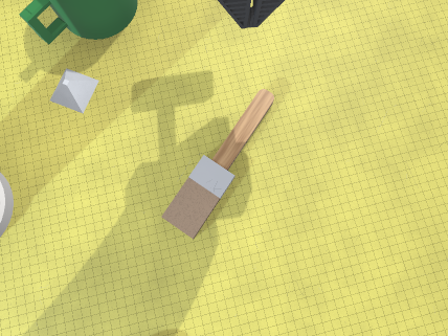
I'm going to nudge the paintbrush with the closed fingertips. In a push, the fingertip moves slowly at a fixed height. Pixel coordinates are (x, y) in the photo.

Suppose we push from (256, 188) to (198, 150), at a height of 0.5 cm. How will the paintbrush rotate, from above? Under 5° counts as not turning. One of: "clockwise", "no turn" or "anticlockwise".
anticlockwise
